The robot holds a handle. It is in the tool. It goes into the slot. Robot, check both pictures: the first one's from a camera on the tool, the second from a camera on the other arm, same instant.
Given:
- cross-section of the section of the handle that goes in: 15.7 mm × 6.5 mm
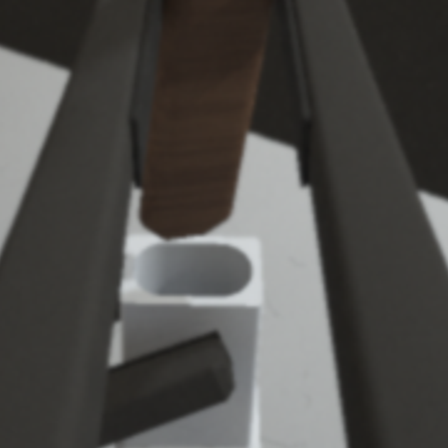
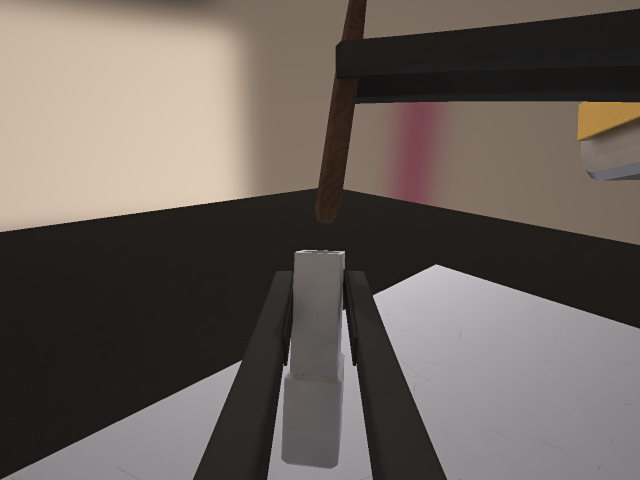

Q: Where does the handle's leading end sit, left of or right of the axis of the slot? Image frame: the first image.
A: Left
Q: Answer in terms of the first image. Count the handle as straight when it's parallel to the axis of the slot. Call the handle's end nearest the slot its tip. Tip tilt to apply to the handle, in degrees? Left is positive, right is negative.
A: -5°
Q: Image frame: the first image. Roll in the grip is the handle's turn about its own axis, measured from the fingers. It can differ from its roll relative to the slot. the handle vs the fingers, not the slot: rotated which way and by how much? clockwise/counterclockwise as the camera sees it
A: counterclockwise, 16°
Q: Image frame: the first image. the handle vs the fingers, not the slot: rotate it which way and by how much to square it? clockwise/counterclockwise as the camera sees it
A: clockwise, 16°
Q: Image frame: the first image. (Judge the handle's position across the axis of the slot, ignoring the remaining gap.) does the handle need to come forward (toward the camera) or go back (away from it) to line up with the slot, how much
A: back, 0.8 mm
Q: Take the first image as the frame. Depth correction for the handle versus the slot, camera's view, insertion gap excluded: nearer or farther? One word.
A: farther
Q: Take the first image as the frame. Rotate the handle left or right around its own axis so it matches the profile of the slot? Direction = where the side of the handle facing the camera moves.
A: Left
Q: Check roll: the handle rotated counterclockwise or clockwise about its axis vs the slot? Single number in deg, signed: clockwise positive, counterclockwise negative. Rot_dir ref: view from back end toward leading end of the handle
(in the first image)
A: -16
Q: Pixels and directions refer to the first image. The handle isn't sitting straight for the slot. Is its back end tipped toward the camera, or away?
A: Toward
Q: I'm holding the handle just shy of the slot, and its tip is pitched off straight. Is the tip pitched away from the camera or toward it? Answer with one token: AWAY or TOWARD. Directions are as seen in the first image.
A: AWAY
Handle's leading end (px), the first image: (183, 228)
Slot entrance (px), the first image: (192, 268)
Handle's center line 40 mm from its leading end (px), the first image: (212, 38)
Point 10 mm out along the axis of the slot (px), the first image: (194, 224)
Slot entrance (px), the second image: (322, 251)
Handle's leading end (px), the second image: (325, 221)
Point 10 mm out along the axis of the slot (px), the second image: (323, 221)
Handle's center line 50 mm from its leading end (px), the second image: (346, 74)
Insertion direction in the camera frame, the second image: [-0.04, 1.00, 0.01]
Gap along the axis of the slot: 9.9 mm
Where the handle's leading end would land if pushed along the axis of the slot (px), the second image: (323, 252)
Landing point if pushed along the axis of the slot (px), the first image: (182, 272)
